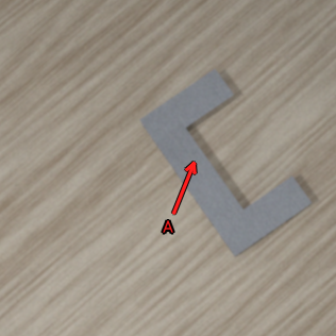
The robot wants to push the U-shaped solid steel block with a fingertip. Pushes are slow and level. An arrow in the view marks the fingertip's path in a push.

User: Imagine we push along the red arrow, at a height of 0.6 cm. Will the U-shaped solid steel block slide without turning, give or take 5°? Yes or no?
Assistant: No
